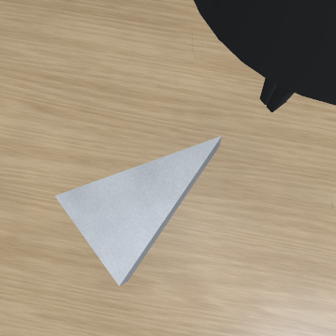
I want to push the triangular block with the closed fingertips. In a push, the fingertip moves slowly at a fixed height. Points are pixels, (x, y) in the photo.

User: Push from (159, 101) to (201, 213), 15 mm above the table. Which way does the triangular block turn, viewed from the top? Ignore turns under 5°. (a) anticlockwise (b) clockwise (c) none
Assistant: b
